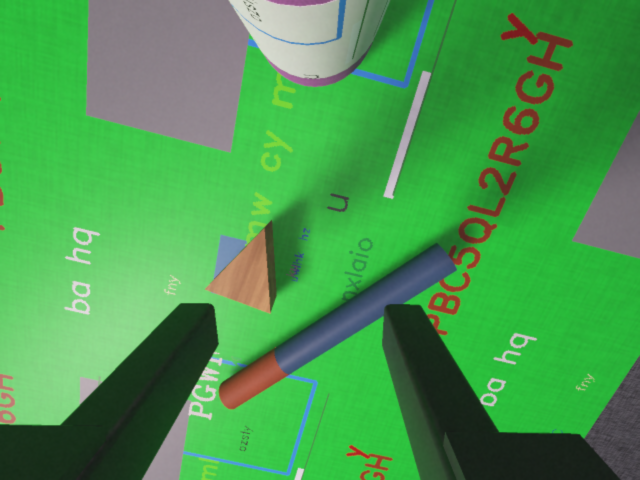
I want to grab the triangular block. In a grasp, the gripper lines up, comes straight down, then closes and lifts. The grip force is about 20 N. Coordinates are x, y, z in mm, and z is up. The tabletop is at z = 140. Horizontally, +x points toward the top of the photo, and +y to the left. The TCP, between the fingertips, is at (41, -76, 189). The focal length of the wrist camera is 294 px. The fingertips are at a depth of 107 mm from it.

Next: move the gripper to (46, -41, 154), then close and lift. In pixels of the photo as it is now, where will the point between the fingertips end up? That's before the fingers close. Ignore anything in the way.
(231, 273)

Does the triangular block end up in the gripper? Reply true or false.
true

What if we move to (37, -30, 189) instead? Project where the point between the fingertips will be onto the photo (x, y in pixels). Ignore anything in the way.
(175, 333)

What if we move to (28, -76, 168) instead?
(304, 324)

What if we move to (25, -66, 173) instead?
(280, 337)
